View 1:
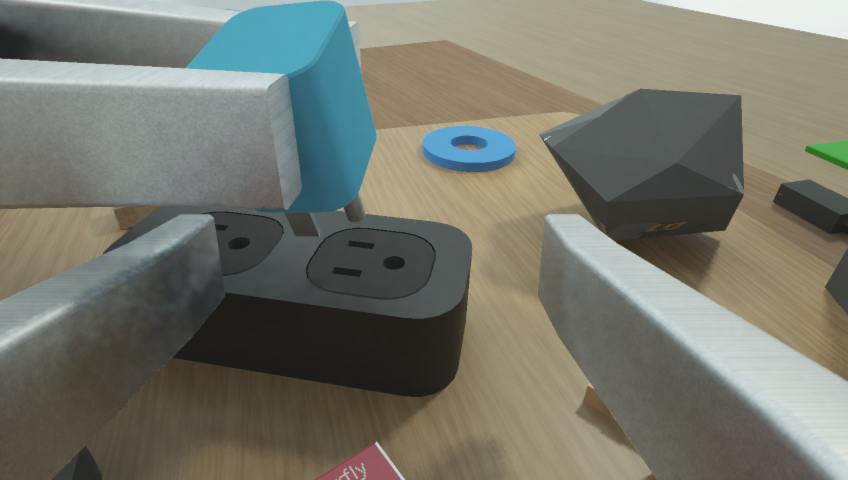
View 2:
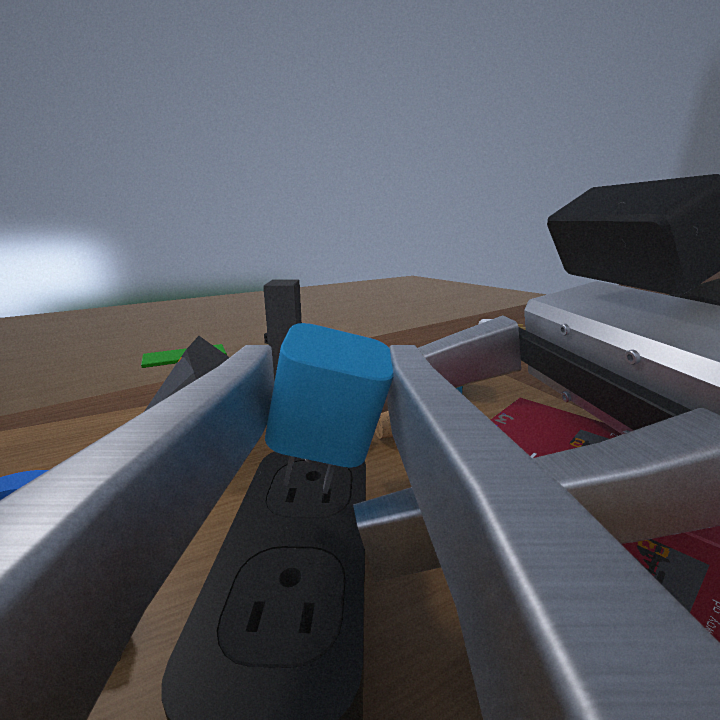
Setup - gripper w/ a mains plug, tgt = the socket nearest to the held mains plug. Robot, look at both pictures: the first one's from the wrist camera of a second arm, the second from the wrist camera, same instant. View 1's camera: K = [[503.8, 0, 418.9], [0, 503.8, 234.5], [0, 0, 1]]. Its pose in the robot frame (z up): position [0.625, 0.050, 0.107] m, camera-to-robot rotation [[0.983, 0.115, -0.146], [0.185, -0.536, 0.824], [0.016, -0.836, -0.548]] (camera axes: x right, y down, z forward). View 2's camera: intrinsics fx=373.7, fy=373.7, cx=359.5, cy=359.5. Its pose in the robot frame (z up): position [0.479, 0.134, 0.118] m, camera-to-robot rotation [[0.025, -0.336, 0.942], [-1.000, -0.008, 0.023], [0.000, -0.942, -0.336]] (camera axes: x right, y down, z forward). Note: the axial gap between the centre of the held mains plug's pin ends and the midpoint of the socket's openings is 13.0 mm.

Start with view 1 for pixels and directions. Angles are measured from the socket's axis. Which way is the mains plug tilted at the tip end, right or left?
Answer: Right

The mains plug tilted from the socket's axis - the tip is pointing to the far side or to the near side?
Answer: Far side

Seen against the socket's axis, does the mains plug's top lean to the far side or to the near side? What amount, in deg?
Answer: Near side, 11.7 degrees

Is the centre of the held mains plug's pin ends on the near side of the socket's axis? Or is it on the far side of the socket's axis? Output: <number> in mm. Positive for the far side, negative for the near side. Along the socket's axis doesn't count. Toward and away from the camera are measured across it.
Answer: 1.9

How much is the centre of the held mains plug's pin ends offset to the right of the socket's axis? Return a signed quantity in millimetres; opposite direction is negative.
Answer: -9.0
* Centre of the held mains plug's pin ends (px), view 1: x=334, y=217
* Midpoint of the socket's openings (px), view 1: x=372, y=260
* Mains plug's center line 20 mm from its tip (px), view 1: x=311, y=154
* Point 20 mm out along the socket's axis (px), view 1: x=369, y=194
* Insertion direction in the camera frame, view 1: [-0.02, 0.84, 0.55]
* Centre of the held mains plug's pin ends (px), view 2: x=308, y=471
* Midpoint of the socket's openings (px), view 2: x=311, y=485
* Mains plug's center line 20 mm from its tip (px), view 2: x=320, y=424
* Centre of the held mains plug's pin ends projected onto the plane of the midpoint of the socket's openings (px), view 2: x=310, y=503
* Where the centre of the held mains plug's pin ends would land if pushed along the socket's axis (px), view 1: x=338, y=258

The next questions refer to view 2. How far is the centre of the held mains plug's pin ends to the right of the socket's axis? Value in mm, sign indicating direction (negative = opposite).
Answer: -0.6
